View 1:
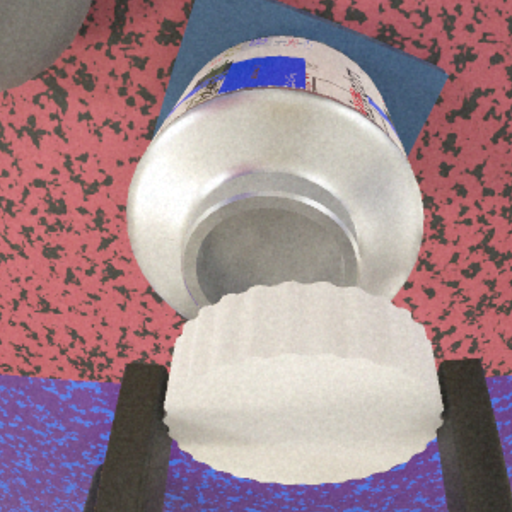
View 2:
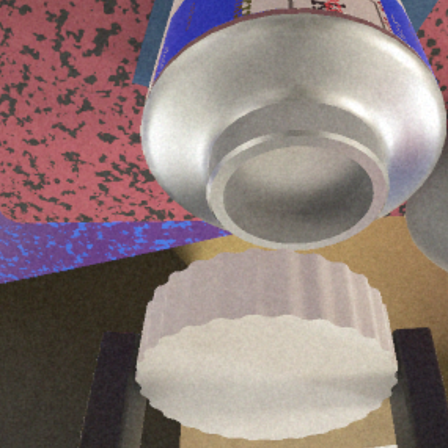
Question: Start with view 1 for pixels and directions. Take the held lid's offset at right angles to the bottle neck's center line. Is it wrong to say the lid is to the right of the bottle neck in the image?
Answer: No
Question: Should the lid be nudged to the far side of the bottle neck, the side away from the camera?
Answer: Yes
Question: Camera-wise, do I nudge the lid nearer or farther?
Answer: farther
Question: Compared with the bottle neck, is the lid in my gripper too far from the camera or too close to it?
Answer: It's too close to the camera.
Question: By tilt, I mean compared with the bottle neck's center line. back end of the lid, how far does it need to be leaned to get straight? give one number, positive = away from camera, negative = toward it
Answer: -10°
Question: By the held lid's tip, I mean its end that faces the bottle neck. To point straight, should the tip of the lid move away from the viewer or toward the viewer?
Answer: away
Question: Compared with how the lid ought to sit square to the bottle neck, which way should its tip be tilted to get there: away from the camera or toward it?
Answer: Away from the camera
